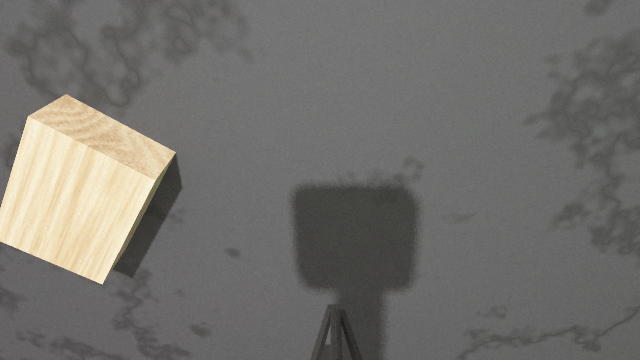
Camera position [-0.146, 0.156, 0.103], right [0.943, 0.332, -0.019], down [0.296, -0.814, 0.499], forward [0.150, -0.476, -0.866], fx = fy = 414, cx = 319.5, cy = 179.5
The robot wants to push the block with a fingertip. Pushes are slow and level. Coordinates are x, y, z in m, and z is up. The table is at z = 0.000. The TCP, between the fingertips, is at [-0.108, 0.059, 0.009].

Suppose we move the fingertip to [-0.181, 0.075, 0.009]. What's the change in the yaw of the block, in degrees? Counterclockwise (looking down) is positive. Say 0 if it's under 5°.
0

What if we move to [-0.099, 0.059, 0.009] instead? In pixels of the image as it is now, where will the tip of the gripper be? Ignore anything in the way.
[361, 321]

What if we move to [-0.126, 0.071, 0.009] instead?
[292, 273]
